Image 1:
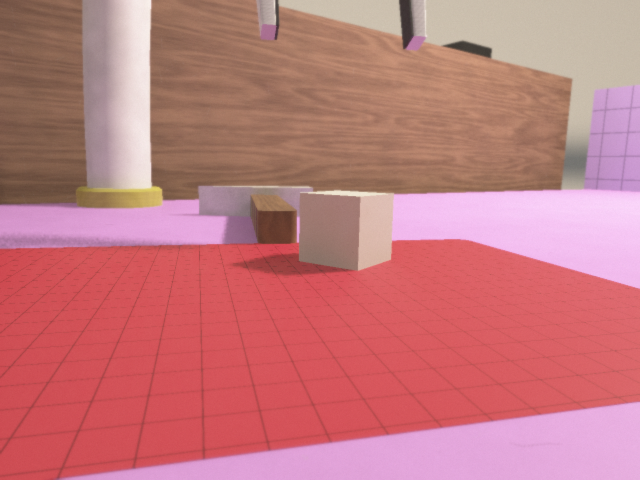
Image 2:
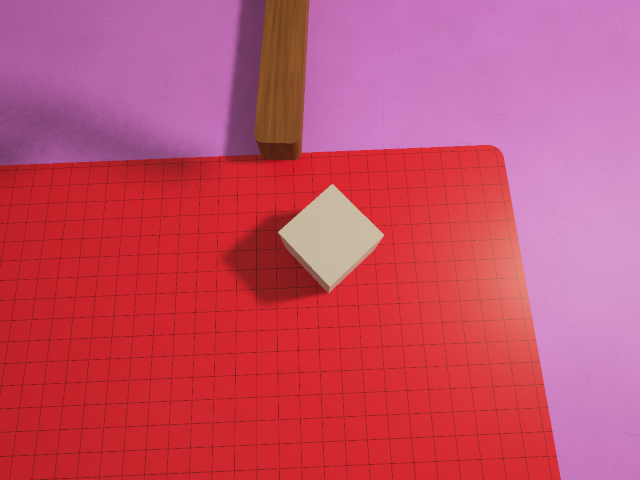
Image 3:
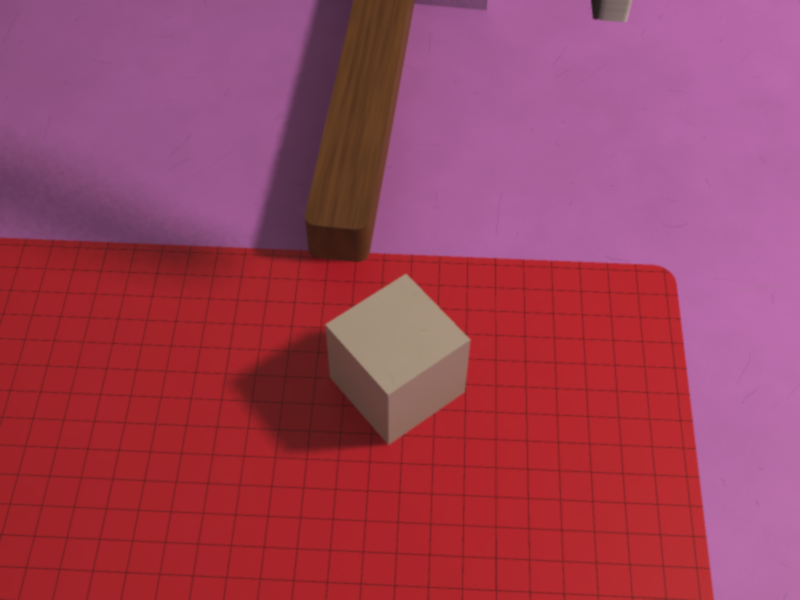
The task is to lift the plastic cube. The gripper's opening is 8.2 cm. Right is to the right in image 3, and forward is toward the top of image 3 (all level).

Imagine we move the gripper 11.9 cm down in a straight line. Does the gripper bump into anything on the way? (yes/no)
yes
